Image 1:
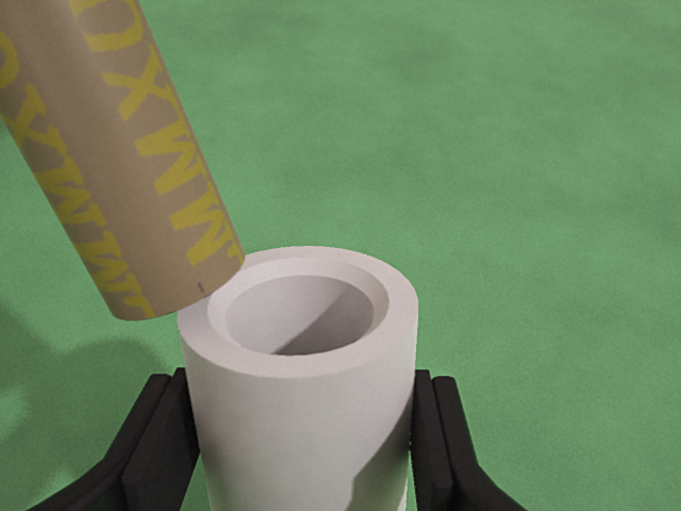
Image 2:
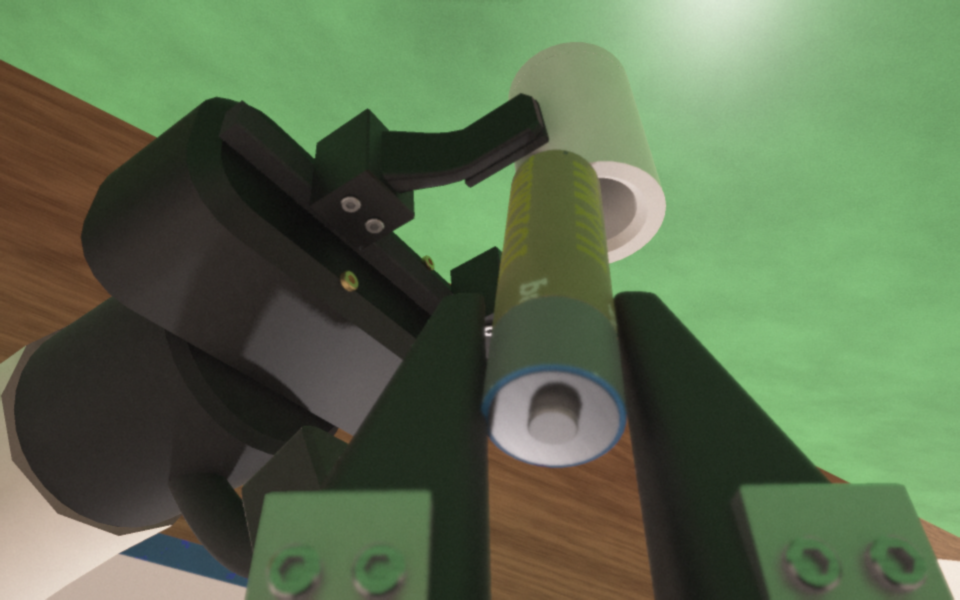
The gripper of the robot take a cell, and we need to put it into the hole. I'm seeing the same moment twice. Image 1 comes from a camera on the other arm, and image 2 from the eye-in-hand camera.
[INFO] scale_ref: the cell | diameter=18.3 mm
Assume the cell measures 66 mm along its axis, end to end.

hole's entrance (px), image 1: (299, 299)
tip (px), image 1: (180, 281)
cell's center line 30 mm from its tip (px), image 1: (66, 48)
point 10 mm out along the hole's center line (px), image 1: (295, 233)
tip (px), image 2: (555, 190)
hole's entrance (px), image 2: (592, 218)
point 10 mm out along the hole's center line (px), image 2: (599, 251)
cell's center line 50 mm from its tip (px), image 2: (553, 345)
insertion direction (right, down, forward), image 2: [-0.03, -0.77, 0.63]
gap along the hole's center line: 4 mm
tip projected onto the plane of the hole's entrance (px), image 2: (553, 178)
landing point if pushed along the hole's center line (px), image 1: (184, 306)
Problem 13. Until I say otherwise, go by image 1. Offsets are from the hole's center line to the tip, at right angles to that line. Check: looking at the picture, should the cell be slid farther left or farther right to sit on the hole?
Farther right
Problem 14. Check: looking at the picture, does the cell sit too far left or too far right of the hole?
Too far left
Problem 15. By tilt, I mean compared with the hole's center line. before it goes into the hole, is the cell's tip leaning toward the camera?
yes
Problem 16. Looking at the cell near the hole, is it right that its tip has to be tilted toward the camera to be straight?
No
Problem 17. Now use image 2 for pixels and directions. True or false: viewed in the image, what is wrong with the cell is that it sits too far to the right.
False
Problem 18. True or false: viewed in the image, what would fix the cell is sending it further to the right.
True
